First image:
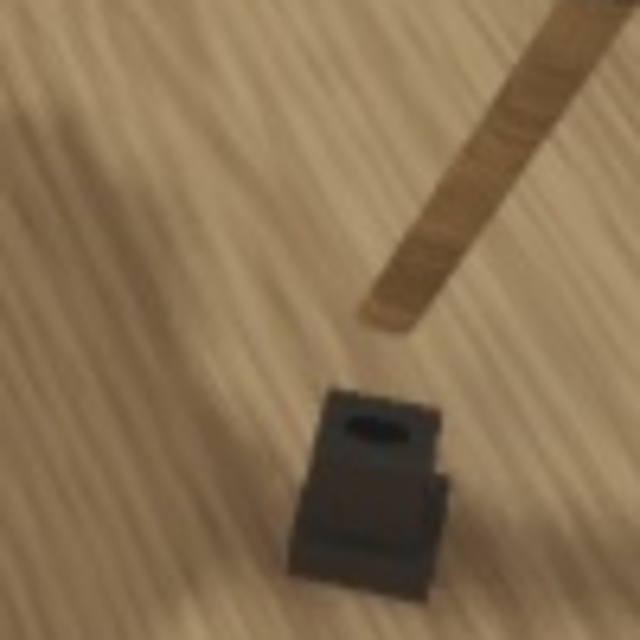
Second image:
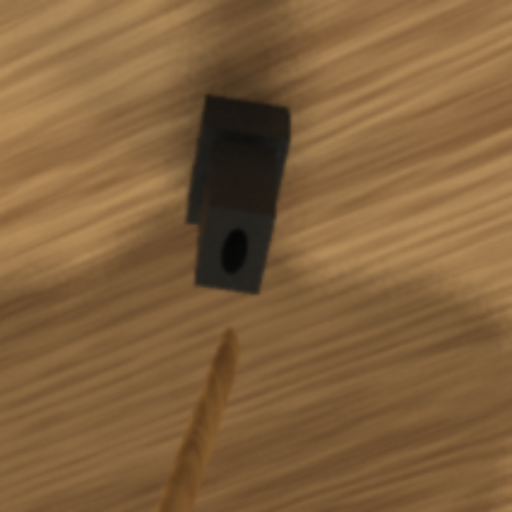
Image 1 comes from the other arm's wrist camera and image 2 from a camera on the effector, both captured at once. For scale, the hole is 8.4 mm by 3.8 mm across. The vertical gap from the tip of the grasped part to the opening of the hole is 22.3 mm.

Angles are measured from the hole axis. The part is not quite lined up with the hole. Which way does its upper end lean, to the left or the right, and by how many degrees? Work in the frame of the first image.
To the right, 20°

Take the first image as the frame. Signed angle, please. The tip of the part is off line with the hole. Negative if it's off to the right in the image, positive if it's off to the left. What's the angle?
20°

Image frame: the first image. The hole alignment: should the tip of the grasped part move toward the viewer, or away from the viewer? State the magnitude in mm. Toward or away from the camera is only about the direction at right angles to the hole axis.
0 mm

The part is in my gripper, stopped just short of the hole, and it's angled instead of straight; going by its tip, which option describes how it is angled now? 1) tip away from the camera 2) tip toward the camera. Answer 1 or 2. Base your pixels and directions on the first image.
2

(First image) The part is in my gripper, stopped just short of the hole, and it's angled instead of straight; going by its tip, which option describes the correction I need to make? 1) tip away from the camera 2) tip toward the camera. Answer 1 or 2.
1

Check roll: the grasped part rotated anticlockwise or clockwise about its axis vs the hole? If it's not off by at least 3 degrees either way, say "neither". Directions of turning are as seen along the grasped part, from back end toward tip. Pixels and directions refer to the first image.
Anticlockwise

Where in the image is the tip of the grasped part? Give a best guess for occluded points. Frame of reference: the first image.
[381, 325]

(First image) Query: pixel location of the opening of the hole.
[377, 430]

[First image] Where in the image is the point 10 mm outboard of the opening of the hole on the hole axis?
[380, 385]

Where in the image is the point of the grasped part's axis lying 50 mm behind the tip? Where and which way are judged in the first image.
[584, 23]

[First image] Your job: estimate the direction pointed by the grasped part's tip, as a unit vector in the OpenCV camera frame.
[-0.36, 0.59, 0.72]

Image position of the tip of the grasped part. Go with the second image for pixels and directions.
[229, 353]

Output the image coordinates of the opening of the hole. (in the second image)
[234, 251]

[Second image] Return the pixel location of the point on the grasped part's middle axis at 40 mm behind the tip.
[183, 483]

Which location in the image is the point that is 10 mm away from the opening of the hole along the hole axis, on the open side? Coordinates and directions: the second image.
[232, 293]

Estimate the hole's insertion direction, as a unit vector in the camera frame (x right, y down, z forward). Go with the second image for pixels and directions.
[0.01, -0.53, 0.85]

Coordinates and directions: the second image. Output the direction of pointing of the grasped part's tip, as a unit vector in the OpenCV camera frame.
[0.10, -0.20, 0.98]

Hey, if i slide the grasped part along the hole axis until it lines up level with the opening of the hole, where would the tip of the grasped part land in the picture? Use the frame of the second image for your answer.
[233, 253]

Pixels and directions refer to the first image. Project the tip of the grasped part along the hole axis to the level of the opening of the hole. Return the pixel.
[373, 429]
